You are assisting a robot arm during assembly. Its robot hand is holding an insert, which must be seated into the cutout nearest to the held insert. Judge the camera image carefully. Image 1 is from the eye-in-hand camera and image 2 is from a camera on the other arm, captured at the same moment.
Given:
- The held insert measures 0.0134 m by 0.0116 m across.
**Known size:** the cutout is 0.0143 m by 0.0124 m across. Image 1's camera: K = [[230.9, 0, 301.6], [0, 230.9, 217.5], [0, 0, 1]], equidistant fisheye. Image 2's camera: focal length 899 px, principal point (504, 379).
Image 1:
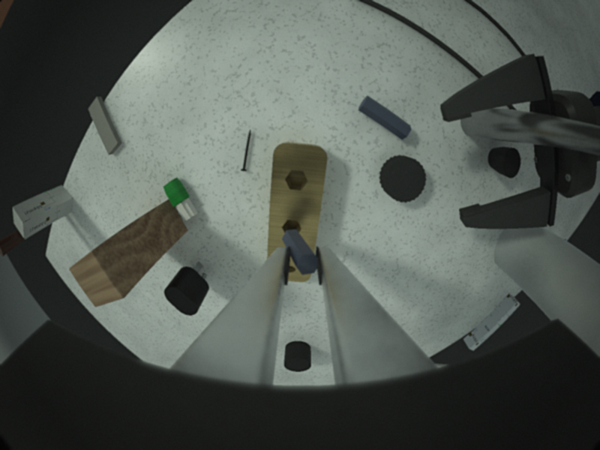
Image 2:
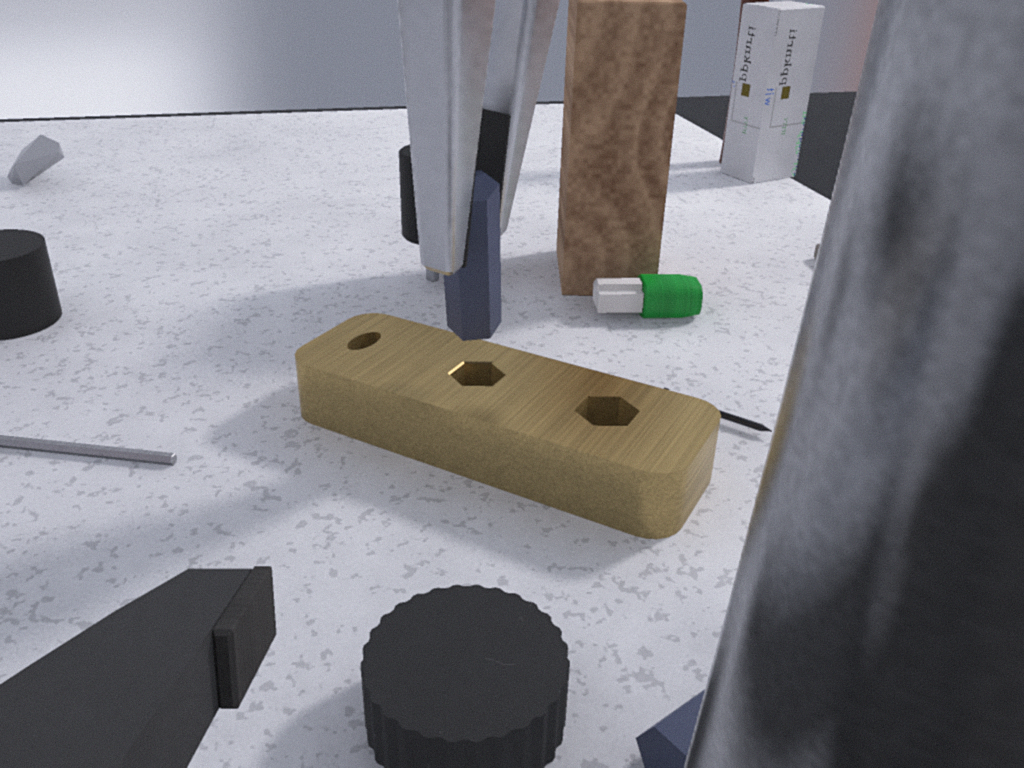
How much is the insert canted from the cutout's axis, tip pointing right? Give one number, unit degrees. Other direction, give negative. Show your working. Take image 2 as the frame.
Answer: Tip at (474, 323)
20 mm back along its center line: (471, 258)
If it were straight, that would be at (474, 246)
The difference has a component of 2.9 px left
At about 4.3 px/mm, that's 2.9 / 4.3 = 0.7 mm
Its rear end leans asin(0.7 / 20) = 2° that way, so its tip points right
So: 2

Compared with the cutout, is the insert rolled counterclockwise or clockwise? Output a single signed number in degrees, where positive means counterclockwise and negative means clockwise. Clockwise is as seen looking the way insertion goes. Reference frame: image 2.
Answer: 6

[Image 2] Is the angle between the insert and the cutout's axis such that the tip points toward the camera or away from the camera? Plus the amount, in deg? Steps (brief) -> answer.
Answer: If it were straight, the insert would be seen about 65° from end-on
It's seen about 48° from end-on
Its rear end leans 65 - 48 = 17° toward the camera, so its tip points away from the camera
So: away, 17 degrees
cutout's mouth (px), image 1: (291, 228)
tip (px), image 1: (291, 237)
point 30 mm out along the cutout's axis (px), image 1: (289, 248)
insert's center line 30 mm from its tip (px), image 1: (303, 256)
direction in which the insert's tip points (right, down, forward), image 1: [-0.26, -0.27, 0.93]
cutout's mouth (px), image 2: (477, 373)
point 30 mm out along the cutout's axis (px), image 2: (478, 262)
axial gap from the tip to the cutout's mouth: 14.0 mm
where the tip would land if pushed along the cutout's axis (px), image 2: (474, 373)
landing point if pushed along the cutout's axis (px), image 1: (292, 229)

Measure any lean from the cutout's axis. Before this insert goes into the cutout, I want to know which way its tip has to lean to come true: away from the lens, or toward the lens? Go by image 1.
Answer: Toward the lens

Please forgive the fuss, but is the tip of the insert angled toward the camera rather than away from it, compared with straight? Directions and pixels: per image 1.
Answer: No
